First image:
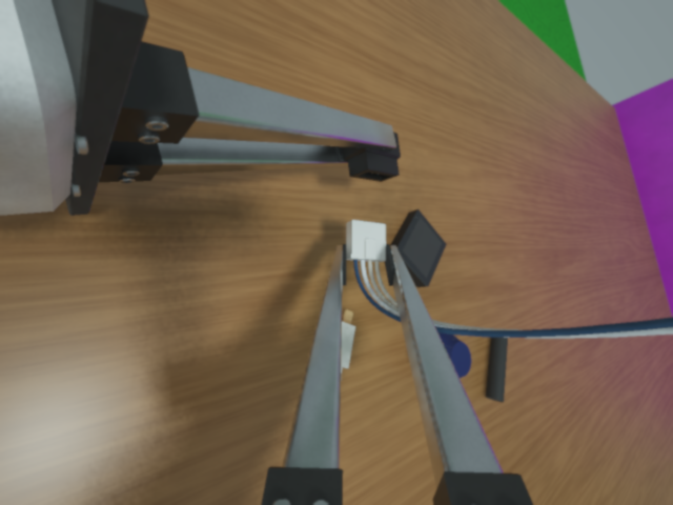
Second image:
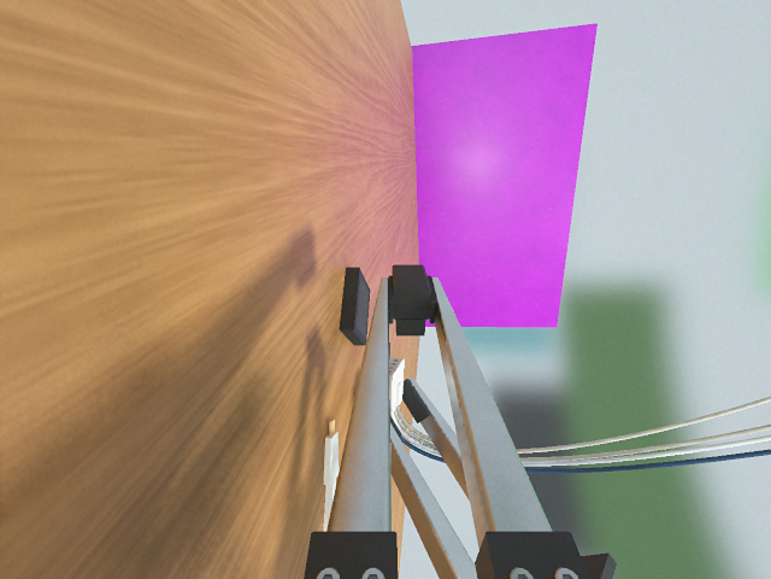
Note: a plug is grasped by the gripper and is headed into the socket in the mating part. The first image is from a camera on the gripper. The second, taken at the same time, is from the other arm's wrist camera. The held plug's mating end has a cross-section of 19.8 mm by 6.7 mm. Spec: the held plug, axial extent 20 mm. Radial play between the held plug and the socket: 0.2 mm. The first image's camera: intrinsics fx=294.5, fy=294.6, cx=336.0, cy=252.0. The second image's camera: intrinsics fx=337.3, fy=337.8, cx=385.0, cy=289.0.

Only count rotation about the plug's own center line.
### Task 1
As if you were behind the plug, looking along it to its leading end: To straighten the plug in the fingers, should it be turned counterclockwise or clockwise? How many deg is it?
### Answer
25° counterclockwise
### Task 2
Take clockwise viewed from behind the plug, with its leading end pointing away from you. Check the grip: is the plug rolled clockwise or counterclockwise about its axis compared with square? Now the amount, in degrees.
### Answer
25° clockwise
